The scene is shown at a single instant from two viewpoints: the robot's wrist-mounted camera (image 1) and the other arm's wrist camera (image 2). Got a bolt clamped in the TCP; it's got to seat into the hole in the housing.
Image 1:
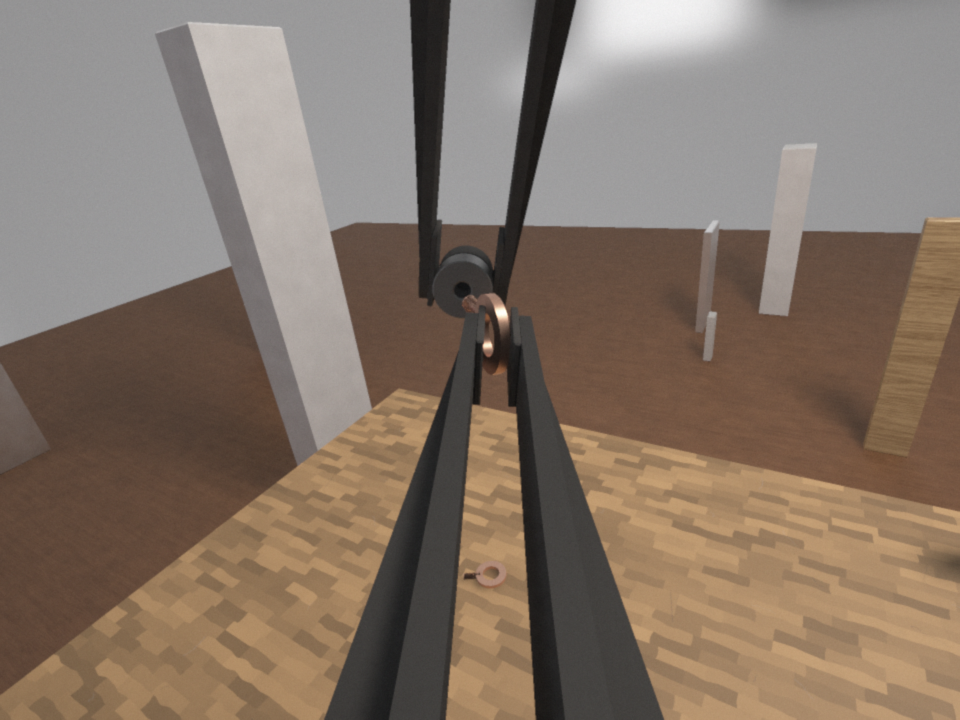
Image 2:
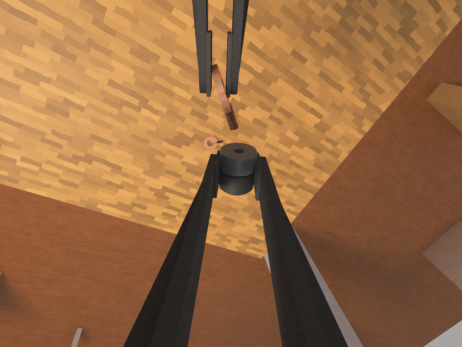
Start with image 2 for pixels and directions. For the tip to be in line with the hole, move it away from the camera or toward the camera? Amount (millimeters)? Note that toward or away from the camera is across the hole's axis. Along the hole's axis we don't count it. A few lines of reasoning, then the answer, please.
Image 2: tip at (234, 129), hole at (238, 150)
Image 1: tip at (469, 302), hole at (462, 290)
Let g be the gap along the axis, d the offset away from image 2's camera, and s the offset to the right in image 2
s ≈ -3.0 mm
In image 2 it looks 10.4 mm out along the axis: 0.9 g + 0.44 d + 0.01 s = 10.4
In image 1 it looks 3.0 mm out along the axis: 0.31 g + 0.95 d + 0.08 s = 3.0
Solving: g = 11.8 mm, d = -0.4 mm
Answer: 0.4 mm away
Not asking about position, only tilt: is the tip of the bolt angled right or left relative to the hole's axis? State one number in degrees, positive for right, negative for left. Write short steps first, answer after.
Tip at (234, 129)
30 mm back along its center line: (214, 68)
If it were straight, that would be at (238, 65)
The difference has a component of 24.1 px left
At about 2.21 px/mm, that's 24.1 / 2.21 = 10.9 mm
Its tail end leans asin(10.9 / 30) = 21° that way, so its tip points right
Answer: 21
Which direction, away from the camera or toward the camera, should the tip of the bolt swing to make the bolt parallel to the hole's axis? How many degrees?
6° away
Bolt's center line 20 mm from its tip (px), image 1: (491, 333)
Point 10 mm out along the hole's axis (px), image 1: (460, 300)
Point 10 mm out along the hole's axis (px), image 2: (240, 132)
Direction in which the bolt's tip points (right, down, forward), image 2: [0.31, 0.86, 0.41]
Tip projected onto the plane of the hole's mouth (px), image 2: (233, 150)
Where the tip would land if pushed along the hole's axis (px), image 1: (471, 290)
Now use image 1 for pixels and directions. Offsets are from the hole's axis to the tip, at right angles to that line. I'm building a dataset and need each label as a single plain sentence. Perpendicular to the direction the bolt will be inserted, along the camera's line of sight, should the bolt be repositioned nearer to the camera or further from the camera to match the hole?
It should be repositioned further from the camera.
